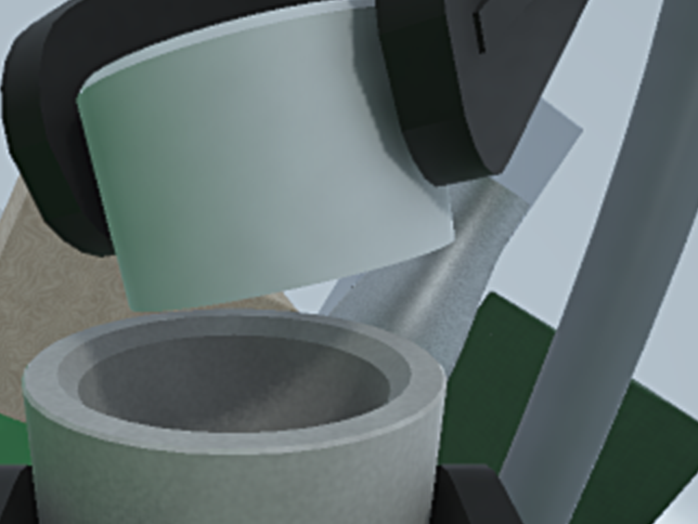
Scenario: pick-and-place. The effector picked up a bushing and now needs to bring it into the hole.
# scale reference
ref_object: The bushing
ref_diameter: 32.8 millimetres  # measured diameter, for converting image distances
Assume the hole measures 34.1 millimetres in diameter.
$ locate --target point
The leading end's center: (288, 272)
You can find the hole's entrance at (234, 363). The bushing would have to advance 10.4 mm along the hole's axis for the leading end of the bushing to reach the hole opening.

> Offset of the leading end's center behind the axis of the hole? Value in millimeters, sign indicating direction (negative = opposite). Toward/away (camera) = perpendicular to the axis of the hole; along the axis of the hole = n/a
-2.0
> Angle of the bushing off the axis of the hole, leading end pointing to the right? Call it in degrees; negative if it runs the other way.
12
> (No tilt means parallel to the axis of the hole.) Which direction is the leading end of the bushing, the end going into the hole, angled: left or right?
right
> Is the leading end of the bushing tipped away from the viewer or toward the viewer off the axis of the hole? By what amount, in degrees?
toward, 8°
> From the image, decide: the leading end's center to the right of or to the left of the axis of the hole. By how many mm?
right, 5.5 mm
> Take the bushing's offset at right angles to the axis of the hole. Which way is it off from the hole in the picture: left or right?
Right
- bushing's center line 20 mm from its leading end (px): (247, 55)
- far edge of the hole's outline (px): (238, 319)
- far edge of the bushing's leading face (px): (288, 259)
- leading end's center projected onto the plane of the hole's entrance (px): (285, 370)
